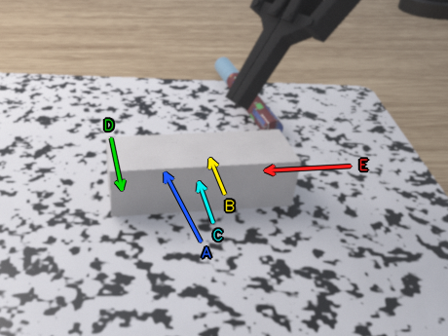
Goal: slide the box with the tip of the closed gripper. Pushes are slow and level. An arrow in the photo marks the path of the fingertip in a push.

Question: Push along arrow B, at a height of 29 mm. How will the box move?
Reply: It slides, and turns counterclockwise by about 20° (seen from above).
